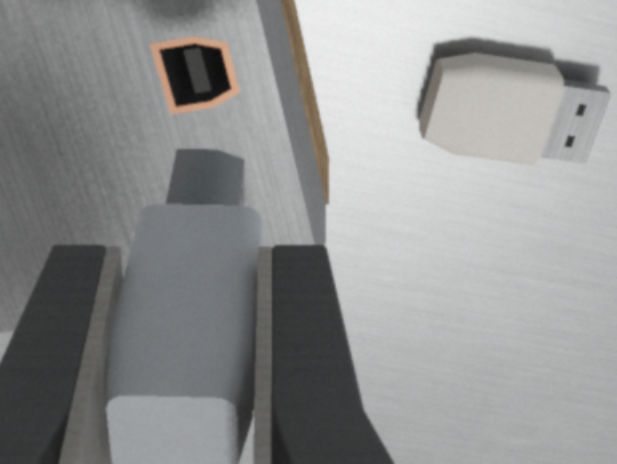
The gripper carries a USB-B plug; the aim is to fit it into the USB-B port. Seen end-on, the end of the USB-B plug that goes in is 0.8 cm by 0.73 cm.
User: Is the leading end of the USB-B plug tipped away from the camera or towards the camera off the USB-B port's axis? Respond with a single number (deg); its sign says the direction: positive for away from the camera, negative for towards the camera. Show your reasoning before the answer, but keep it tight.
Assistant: Leading end at [211, 178]
30 mm back along its center line: [183, 370]
If it were straight, that would be at [177, 367]
The difference has a component of 2.5 px away from the camera
At about 8.64 px/mm, that's 2.5 / 8.64 = 0.3 mm
Its rear end leans asin(0.3 / 30) = 1° that way, so its leading end points towards the camera
Final answer: -1
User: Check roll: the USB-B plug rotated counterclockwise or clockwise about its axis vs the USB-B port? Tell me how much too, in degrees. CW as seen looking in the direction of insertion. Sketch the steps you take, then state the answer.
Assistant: Across its leading end, its midline runs from [178, 178] to [245, 179]
Matched to the USB-B port, that would run from [179, 183] to [244, 173]
So it's rolled about 12° clockwise
Final answer: Clockwise, 12 degrees
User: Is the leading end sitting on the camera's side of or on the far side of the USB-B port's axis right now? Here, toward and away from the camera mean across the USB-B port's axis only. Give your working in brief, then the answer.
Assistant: Leading end at [211, 178], USB-B port at [196, 73]
Gap along the axis ≈ 25.6 mm
Pushed straight in, it lands at [231, 71]
Its miss has a component of 9.5 px towards the camera
Scale that way ≈ 6.8 px/mm
Offset = 9.5 / 6.8 = 1.4 mm
Final answer: Camera's side
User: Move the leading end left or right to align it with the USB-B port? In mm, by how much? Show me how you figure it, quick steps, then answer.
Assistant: Leading end at [211, 178], USB-B port at [196, 73]
Gap along the axis ≈ 25.6 mm
Pushed straight in, it lands at [231, 71]
Its miss has a component of 33.1 px right
Scale that way ≈ 7.73 px/mm
Offset = 33.1 / 7.73 = 4.3 mm
Final answer: Left, 4.3 mm
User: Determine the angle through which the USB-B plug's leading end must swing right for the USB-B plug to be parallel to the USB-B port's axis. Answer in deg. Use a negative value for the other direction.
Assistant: 1
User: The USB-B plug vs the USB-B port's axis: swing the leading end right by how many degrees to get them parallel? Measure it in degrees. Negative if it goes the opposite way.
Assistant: 1
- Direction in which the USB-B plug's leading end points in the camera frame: [0.03, -0.51, 0.86]
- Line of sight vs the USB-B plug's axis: 34 degrees
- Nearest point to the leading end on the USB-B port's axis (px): [171, 181]
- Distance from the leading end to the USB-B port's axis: 4.5 mm
